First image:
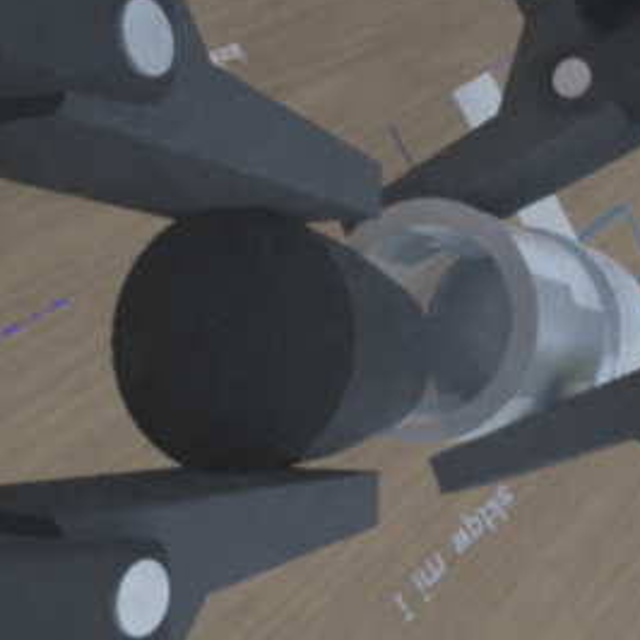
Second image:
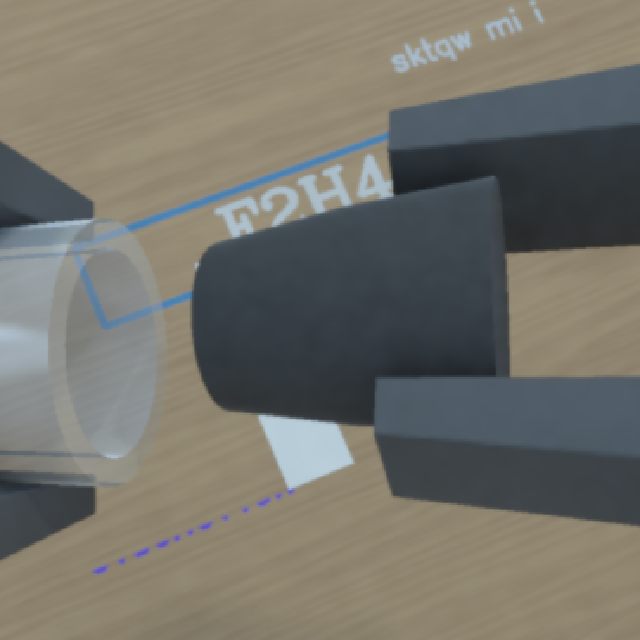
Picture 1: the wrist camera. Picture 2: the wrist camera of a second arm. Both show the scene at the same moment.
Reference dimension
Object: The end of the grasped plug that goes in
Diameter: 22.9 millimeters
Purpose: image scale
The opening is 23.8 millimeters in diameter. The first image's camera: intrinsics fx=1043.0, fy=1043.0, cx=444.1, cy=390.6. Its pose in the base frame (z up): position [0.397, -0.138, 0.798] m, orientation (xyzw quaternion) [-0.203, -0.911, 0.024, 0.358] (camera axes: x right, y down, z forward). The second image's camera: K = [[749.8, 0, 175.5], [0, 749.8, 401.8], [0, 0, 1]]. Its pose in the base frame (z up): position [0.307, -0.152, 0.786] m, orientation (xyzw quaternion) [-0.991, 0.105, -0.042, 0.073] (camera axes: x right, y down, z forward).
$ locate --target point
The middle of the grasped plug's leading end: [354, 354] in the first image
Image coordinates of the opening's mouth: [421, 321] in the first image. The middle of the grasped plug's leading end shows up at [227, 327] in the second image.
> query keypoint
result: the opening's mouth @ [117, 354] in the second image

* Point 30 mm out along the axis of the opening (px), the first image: [291, 301]
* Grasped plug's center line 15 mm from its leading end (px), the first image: [297, 347]
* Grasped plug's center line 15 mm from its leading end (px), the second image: [359, 316]
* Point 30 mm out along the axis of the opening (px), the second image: [389, 347]
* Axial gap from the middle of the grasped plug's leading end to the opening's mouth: 11.8 mm
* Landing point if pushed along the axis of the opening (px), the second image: [133, 330]
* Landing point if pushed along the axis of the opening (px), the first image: [400, 357]

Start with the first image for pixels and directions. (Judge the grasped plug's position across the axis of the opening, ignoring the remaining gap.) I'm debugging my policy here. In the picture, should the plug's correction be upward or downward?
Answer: Upward

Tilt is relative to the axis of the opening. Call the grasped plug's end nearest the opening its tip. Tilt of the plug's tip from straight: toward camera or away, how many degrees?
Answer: Away, 6°

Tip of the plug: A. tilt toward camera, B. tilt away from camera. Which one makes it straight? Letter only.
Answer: A

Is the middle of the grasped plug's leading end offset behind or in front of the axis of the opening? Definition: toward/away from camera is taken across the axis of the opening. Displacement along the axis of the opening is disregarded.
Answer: Behind

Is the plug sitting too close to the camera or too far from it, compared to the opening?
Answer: Too far
